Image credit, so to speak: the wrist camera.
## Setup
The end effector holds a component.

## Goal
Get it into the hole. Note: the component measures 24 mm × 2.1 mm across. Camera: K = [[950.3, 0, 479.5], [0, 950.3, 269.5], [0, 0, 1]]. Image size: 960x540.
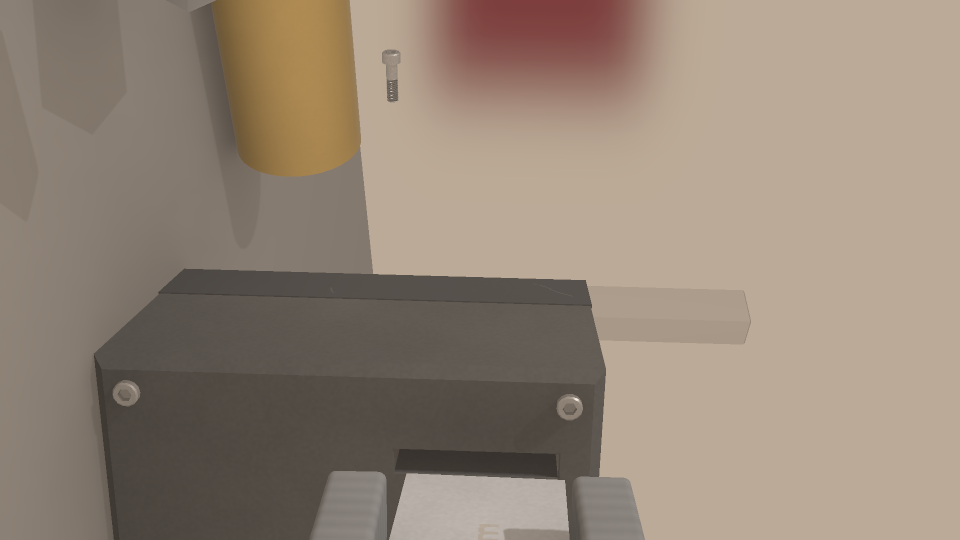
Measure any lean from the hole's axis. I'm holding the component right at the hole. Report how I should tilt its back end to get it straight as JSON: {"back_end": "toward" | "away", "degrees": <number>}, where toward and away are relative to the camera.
{"back_end": "away", "degrees": 2}

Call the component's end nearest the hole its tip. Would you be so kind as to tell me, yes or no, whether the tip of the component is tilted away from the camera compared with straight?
Yes

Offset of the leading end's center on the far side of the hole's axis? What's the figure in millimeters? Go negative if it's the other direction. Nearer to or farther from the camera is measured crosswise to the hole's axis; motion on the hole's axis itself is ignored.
0

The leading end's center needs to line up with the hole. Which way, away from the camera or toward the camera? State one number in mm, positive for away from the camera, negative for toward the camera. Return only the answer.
0

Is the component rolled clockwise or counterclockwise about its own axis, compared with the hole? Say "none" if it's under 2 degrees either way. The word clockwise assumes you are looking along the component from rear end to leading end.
none

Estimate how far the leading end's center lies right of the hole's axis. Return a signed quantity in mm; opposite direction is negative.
2

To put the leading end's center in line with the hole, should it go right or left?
Left

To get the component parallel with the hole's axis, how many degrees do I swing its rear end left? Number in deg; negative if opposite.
-1

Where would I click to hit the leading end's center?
[485, 482]

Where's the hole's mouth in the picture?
[476, 463]

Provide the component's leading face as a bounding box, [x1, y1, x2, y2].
[406, 472, 564, 492]

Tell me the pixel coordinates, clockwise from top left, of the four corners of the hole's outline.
[393, 449], [559, 454], [557, 477], [394, 472]

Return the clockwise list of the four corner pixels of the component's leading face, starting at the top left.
[406, 472], [564, 479], [564, 492], [406, 485]

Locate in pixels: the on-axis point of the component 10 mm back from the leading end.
[482, 515]

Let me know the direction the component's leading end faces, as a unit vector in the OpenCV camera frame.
[0.05, -0.26, 0.96]

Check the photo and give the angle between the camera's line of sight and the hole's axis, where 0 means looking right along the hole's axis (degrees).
29

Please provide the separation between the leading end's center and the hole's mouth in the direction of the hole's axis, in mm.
6

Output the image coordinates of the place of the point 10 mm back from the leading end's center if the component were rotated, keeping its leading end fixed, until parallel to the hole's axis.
[483, 518]

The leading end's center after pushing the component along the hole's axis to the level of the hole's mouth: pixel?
[486, 463]

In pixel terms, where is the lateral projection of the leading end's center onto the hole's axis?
[474, 482]
